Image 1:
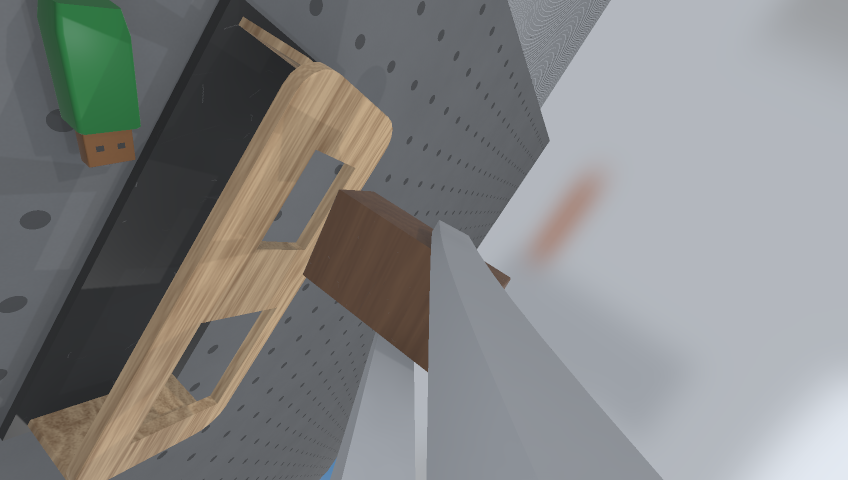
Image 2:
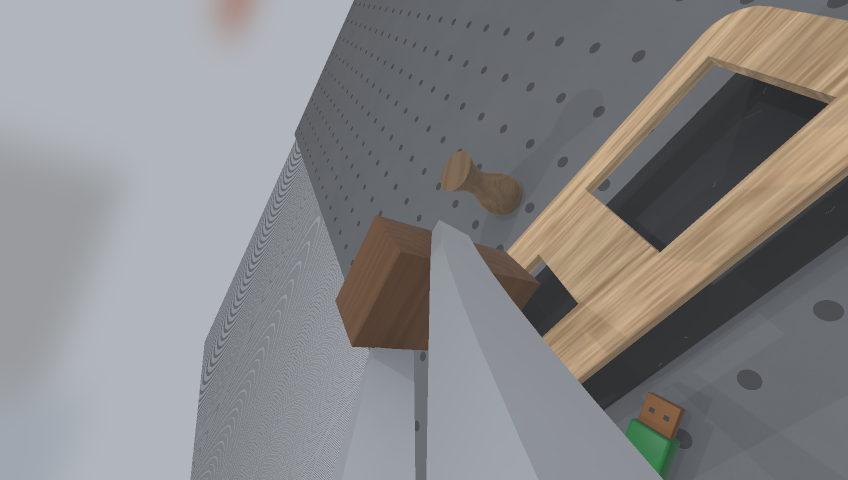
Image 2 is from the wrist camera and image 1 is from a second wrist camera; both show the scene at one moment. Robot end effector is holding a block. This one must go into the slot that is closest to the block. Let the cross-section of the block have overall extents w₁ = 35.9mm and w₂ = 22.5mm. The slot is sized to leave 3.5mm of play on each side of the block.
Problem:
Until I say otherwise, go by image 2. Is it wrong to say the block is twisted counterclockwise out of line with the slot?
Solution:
No
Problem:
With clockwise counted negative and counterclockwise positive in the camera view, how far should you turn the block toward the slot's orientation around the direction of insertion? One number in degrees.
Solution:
-9°
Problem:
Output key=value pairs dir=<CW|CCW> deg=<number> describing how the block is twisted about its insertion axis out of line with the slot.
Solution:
dir=CCW deg=9
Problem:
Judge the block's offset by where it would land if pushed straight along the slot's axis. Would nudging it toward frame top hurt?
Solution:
Yes
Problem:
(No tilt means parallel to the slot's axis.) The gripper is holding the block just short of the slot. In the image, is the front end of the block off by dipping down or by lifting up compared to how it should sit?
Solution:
up
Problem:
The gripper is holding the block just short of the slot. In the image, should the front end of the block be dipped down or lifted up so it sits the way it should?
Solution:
down
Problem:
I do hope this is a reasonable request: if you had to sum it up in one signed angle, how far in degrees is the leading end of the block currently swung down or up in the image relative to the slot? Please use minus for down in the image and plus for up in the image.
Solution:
+4°
